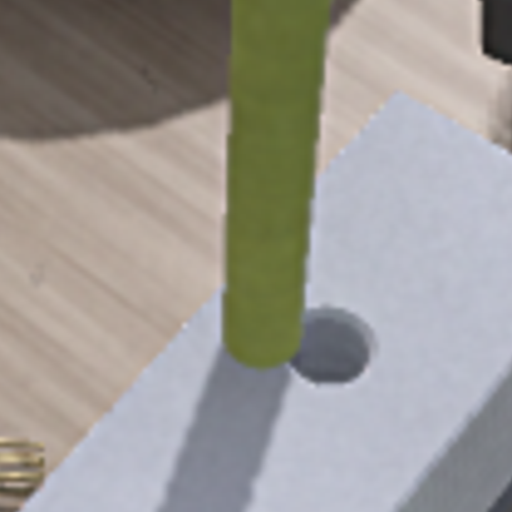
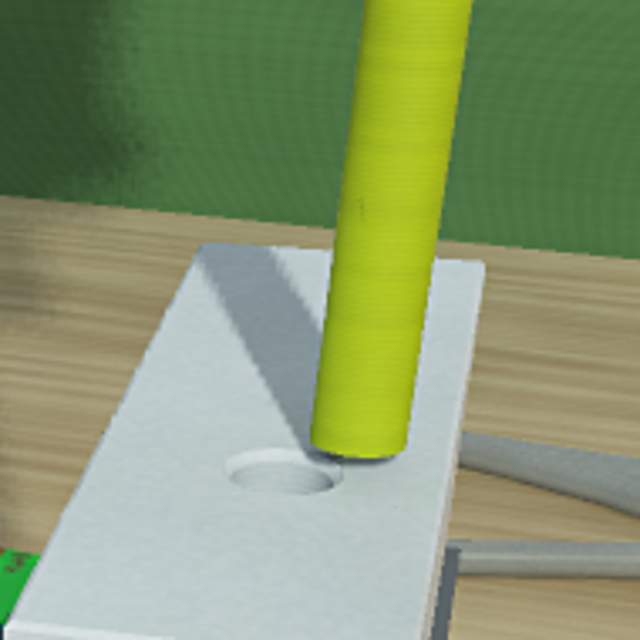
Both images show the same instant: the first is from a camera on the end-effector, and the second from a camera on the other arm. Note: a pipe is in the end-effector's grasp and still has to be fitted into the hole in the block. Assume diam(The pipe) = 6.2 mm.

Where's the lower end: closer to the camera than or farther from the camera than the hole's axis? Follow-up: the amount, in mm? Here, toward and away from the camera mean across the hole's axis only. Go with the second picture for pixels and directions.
farther, 2.9 mm
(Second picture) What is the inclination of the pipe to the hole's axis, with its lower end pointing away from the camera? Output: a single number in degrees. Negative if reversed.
-3
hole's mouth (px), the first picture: (328, 346)
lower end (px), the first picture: (261, 336)
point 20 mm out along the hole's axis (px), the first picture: (360, 159)
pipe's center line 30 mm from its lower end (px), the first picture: (278, 44)
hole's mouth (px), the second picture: (282, 471)
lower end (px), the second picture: (357, 441)
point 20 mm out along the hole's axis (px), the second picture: (314, 158)
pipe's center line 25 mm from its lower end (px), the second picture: (413, 37)
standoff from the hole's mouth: 1.2 mm
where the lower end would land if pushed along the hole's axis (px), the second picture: (355, 459)
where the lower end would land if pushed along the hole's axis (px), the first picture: (260, 346)
